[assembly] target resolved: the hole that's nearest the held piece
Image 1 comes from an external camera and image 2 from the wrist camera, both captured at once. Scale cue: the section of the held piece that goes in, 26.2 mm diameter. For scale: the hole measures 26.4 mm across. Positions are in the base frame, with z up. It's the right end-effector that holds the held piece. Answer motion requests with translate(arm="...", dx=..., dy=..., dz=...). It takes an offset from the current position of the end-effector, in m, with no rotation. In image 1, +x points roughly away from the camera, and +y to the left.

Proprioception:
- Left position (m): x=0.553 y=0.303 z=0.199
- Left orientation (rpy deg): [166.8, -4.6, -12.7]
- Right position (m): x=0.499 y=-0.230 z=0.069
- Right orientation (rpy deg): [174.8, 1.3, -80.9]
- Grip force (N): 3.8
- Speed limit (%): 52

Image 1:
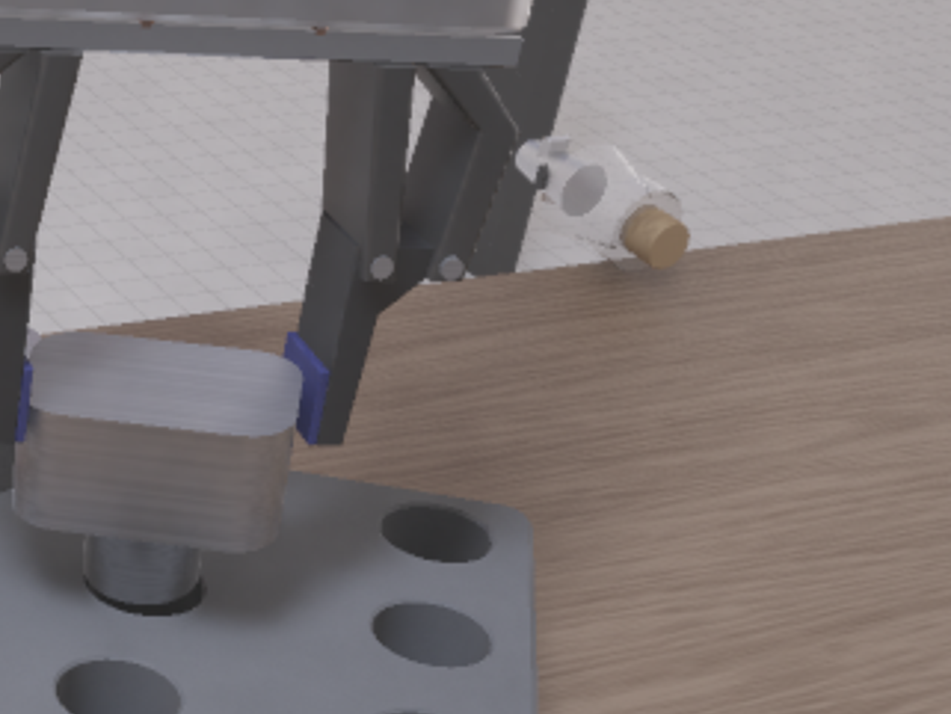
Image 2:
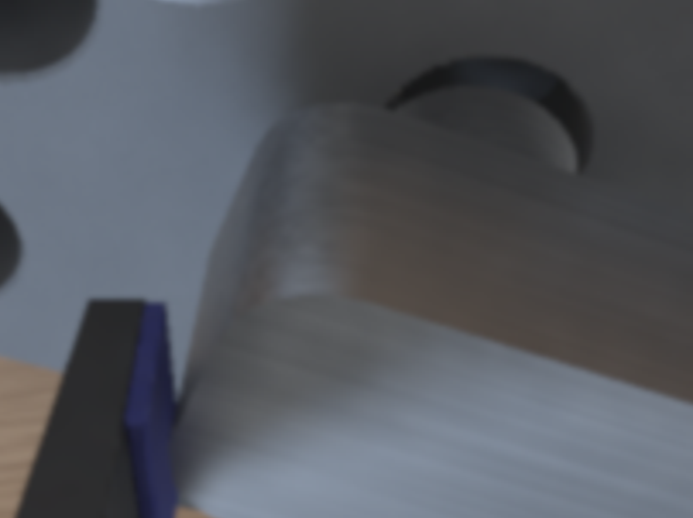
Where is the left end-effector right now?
x=0.553 y=0.303 z=0.199

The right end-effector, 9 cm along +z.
translate(arm="right", dx=0.000, dy=0.000, dz=0.090)
